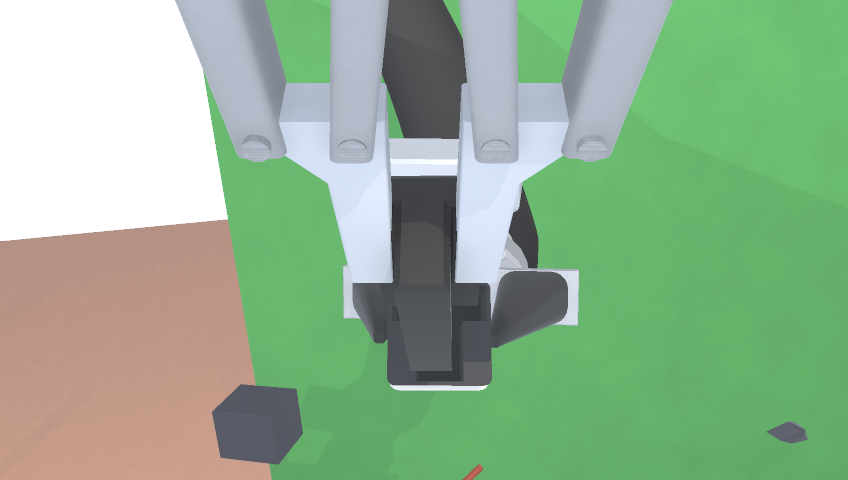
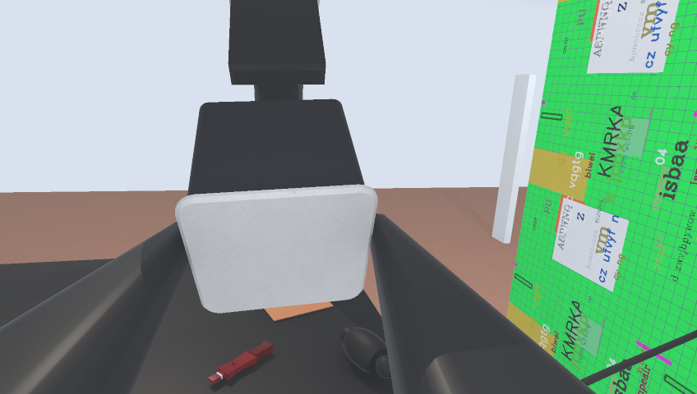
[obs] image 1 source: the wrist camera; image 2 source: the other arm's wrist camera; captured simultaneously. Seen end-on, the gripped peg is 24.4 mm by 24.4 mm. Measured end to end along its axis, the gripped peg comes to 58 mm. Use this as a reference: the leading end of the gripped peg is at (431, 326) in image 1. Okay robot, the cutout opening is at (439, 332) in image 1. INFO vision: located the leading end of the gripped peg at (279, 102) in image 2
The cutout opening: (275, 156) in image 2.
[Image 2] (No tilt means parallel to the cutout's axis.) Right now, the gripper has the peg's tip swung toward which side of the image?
Left

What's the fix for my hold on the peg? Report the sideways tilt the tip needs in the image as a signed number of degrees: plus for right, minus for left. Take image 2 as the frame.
2°

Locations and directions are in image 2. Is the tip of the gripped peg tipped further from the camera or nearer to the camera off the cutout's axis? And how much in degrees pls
14° further

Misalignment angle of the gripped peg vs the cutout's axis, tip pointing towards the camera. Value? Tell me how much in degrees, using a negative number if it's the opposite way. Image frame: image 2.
-14

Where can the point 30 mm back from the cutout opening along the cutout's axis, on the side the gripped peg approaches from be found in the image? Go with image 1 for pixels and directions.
(439, 324)

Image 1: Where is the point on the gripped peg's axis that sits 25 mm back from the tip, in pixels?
(428, 291)

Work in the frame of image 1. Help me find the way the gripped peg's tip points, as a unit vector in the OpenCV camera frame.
[0.04, 0.42, 0.91]

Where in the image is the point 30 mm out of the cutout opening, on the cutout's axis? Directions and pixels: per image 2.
(270, 90)

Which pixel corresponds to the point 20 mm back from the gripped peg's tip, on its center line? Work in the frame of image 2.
(277, 53)

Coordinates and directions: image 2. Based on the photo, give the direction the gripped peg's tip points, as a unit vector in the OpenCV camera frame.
[0.12, 0.84, -0.52]

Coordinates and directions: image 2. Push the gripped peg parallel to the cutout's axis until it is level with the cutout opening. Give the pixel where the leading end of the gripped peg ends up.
(284, 155)

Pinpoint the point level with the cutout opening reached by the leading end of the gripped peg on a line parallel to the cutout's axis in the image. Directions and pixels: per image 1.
(431, 332)
